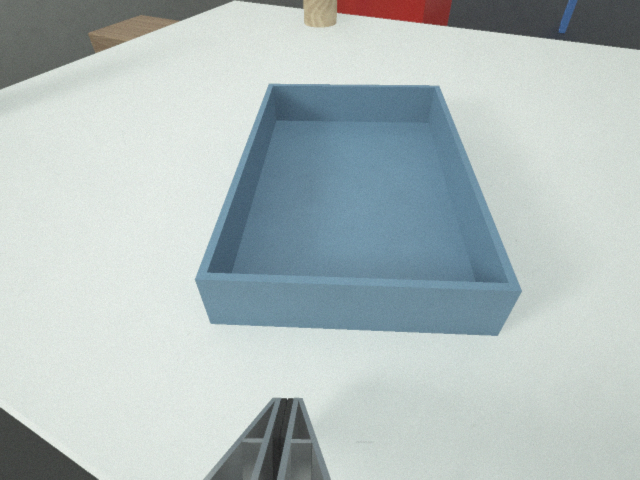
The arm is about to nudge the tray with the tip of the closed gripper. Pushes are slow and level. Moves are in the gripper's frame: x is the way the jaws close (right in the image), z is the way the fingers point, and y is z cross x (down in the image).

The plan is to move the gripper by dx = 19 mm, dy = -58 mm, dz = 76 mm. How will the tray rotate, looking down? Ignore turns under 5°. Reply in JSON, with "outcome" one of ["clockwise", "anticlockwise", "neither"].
{"outcome": "neither"}

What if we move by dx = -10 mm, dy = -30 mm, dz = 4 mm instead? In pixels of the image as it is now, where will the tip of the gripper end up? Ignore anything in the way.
(259, 334)

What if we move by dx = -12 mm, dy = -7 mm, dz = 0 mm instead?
(253, 400)
